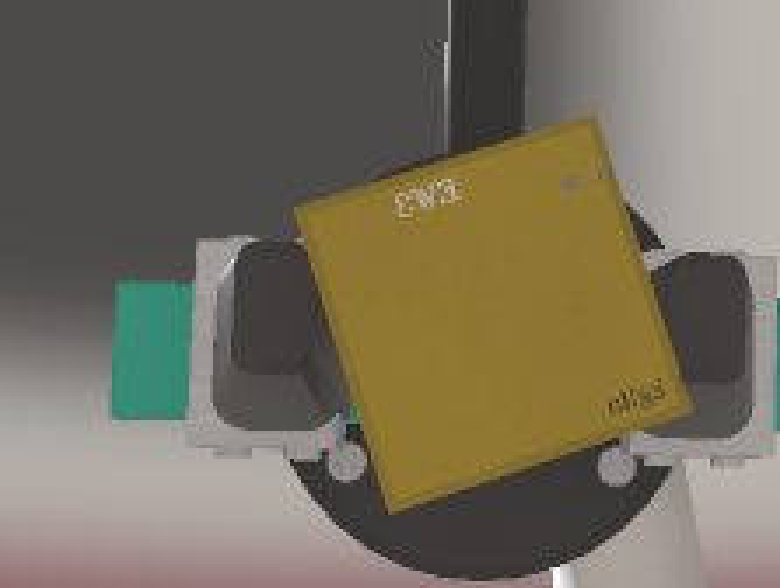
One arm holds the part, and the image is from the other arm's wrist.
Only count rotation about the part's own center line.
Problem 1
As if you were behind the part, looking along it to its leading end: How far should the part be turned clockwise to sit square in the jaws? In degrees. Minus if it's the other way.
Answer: -19.5

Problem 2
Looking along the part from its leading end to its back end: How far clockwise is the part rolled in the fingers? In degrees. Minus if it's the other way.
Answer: -19.5
